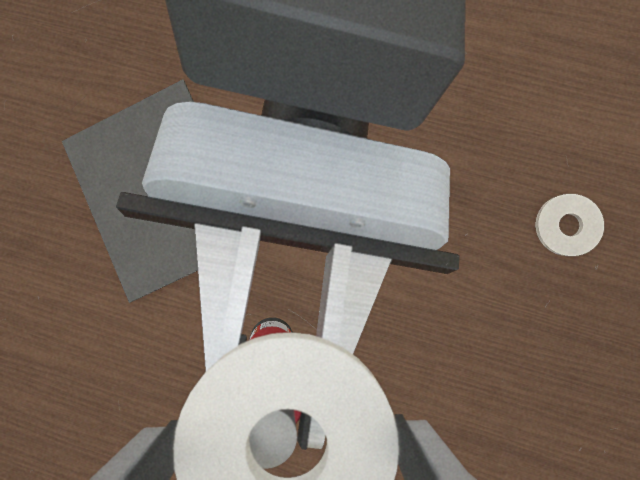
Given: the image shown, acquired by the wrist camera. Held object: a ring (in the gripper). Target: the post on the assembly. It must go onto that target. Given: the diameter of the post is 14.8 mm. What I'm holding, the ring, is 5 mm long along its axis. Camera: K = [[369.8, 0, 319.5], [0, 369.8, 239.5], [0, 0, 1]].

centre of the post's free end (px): (267, 438)
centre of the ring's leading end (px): (288, 438)
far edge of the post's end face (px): (267, 468)
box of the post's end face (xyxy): [237, 408, 296, 468]
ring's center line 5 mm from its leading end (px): (287, 450)
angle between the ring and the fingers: 0 degrees
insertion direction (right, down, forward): [-0.12, 0.01, 0.99]
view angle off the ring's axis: 27 degrees
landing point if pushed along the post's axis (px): (287, 429)
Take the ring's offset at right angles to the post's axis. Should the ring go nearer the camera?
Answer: No
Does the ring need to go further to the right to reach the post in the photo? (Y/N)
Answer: N
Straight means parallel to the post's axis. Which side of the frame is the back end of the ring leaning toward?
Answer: Left
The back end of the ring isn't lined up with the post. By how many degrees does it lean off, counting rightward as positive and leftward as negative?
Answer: -5°
